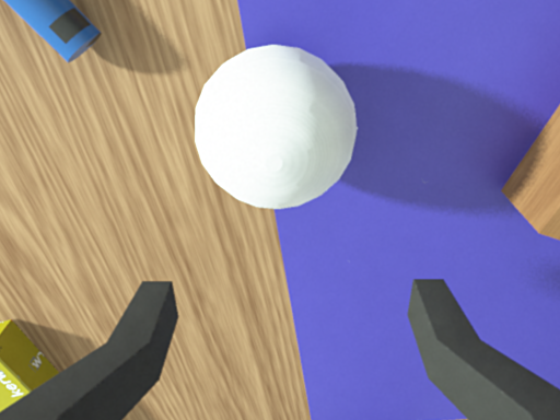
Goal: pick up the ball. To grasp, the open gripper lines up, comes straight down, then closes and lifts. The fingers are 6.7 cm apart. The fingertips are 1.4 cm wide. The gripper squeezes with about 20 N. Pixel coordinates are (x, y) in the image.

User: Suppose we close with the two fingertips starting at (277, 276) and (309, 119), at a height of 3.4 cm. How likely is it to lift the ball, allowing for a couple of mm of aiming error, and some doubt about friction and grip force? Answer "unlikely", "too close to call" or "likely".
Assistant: unlikely
